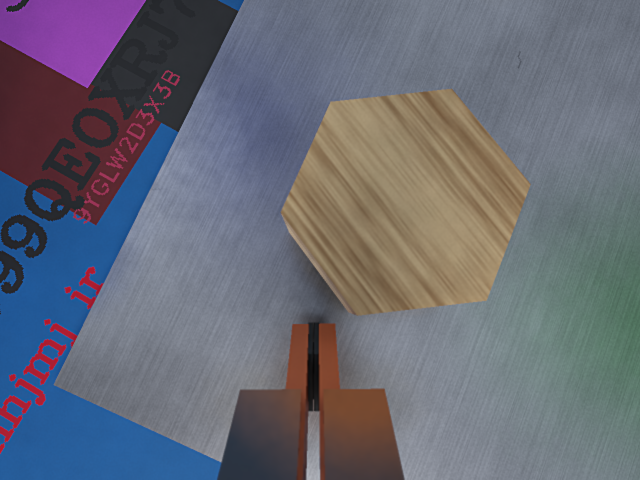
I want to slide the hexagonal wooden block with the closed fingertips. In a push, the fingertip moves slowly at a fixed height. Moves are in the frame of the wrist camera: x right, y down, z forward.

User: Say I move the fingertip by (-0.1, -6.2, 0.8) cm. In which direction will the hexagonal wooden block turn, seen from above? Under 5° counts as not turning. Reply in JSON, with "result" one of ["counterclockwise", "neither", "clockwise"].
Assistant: {"result": "clockwise"}

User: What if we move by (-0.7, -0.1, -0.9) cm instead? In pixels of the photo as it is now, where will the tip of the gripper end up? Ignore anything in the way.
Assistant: (291, 354)

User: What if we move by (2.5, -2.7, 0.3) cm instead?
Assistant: (383, 272)

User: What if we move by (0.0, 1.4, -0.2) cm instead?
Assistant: (314, 390)
